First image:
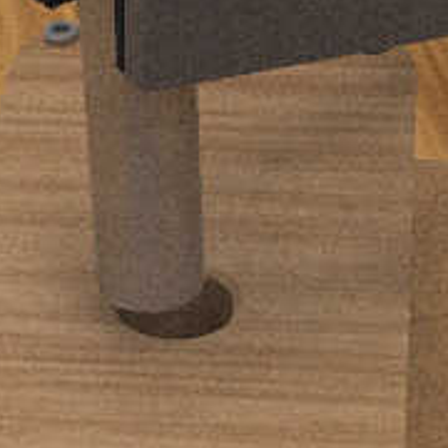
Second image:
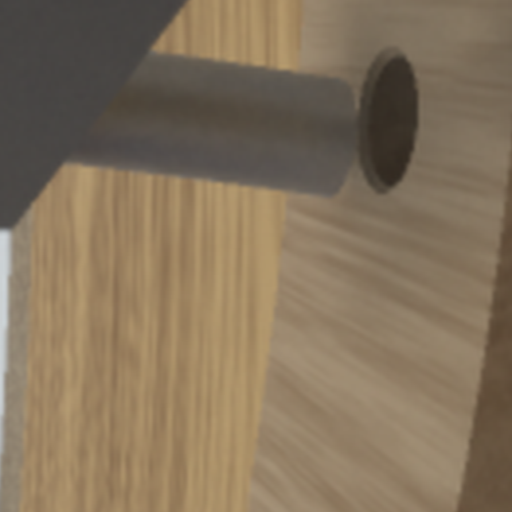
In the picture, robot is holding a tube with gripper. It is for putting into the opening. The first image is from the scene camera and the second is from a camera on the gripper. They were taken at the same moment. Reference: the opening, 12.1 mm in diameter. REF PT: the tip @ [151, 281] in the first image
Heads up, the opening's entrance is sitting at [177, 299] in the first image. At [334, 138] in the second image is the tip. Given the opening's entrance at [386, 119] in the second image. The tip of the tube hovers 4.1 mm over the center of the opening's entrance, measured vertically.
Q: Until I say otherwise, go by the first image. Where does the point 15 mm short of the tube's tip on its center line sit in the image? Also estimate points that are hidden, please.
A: [144, 159]
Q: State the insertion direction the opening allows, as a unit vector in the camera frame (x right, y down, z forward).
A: [0.07, 0.73, 0.68]
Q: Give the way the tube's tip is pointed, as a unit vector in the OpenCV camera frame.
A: [0.09, 0.76, 0.65]
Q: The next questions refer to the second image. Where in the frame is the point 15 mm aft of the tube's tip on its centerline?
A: [182, 116]
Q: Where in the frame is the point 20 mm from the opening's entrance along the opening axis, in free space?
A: [183, 96]
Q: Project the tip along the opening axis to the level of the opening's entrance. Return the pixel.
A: [373, 142]
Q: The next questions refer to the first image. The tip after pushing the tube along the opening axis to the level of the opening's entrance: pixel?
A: [151, 312]
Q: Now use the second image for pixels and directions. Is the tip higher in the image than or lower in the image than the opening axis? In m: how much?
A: 0.002 m lower
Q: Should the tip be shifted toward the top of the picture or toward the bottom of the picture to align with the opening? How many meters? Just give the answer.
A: 0.002 m up
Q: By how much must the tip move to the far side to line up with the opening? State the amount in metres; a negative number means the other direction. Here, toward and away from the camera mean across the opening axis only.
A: -0.003
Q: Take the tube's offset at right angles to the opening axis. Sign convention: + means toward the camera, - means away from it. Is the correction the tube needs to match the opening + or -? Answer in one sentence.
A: The correction is +.
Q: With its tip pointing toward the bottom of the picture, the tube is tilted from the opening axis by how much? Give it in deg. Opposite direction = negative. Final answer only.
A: 2
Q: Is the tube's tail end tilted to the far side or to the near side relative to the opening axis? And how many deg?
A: 2° to the far side
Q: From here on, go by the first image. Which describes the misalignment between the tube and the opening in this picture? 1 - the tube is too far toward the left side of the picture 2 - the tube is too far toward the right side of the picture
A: 1
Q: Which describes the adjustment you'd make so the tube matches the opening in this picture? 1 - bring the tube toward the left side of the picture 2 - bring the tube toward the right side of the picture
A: 2
